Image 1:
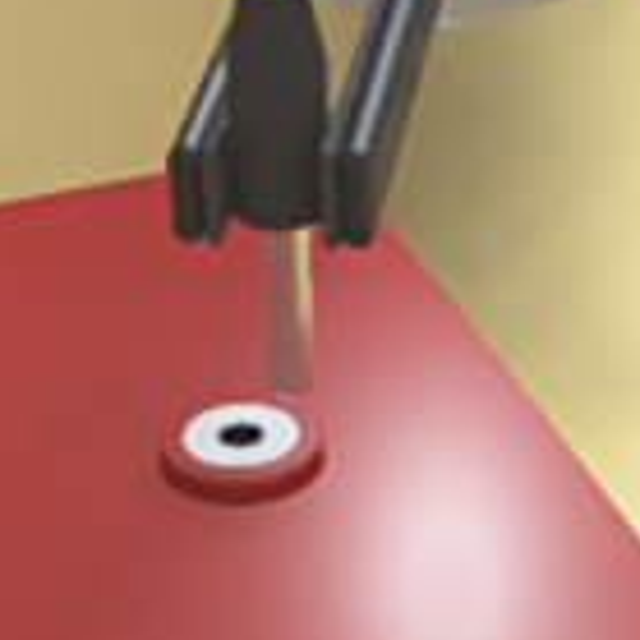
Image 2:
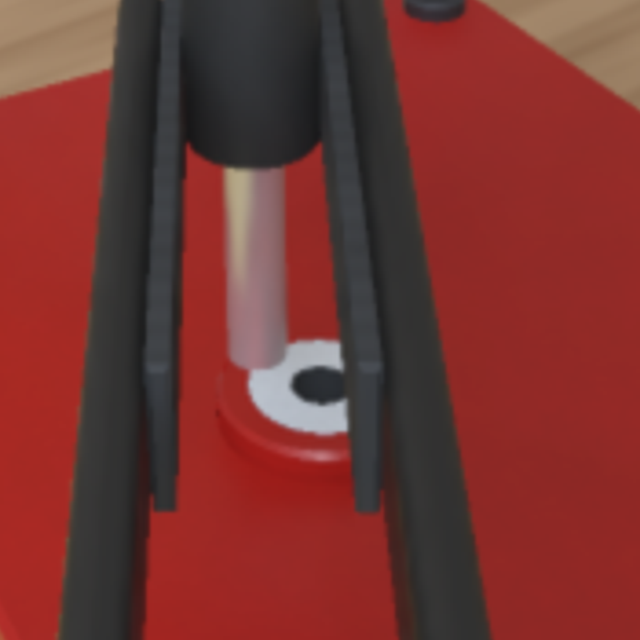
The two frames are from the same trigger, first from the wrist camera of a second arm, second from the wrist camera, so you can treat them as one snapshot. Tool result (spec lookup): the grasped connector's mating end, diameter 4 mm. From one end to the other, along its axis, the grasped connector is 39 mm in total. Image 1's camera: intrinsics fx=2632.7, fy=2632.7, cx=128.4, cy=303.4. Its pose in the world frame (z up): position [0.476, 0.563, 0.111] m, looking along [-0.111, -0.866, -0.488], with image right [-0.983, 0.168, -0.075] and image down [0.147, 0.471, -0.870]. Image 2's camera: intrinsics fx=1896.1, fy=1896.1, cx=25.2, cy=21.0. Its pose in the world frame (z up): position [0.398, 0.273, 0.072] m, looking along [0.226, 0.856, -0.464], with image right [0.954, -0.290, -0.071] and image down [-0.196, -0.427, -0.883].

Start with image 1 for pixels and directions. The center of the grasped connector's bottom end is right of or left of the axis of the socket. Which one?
Right
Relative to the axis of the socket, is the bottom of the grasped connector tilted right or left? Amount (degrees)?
0°
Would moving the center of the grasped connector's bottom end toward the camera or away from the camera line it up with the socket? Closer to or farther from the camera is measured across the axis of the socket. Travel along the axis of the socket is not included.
Toward
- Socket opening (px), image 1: (241, 435)
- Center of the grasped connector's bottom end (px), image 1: (291, 390)
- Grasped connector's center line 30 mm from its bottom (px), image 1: (276, 78)
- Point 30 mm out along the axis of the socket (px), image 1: (221, 128)
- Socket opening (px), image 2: (321, 385)
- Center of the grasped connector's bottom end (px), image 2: (257, 358)
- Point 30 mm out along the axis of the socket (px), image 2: (321, 5)
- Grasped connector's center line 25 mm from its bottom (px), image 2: (251, 38)
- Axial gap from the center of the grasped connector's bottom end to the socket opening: 3.8 mm
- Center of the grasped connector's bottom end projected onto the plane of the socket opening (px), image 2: (258, 402)
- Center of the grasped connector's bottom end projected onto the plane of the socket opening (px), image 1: (293, 427)
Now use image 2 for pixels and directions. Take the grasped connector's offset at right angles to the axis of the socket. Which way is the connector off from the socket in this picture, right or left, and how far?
Left, 4.3 mm
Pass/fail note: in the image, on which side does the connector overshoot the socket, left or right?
Left
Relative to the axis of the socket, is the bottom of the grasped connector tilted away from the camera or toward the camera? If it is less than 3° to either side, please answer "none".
none
